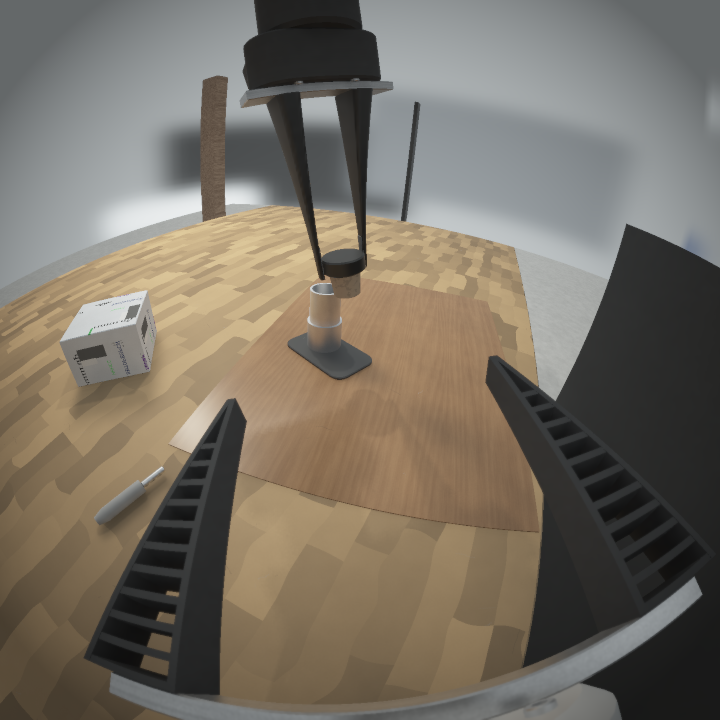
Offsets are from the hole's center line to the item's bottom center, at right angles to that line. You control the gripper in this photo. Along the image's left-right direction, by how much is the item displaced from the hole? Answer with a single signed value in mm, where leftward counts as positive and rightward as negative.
-16.7 mm
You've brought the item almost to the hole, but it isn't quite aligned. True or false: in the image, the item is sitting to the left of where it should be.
False
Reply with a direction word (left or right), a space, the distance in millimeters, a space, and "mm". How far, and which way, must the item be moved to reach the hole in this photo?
left 16.7 mm
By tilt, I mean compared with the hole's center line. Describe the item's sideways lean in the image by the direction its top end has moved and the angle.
Left, 11°
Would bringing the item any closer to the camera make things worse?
Yes
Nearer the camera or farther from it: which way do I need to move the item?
Farther from it.
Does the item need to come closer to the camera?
No.
